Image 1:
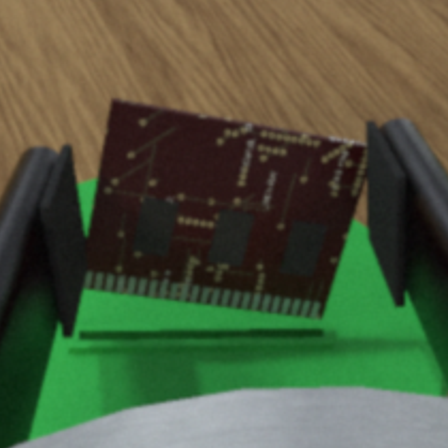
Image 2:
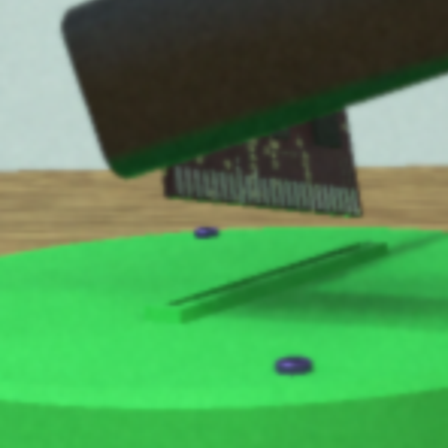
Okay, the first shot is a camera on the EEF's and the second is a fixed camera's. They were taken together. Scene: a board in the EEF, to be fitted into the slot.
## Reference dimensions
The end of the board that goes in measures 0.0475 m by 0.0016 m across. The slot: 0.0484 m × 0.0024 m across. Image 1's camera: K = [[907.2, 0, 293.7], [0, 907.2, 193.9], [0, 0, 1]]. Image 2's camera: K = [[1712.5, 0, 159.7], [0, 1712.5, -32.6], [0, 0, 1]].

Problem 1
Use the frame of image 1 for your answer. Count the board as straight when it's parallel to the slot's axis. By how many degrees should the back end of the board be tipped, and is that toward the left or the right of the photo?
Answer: 11°, toward the left.

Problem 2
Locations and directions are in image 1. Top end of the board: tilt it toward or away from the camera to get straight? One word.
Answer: toward

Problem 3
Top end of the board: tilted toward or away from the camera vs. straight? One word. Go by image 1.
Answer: away

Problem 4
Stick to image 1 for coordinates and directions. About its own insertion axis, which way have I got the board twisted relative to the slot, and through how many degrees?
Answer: Counterclockwise, through 2 degrees.
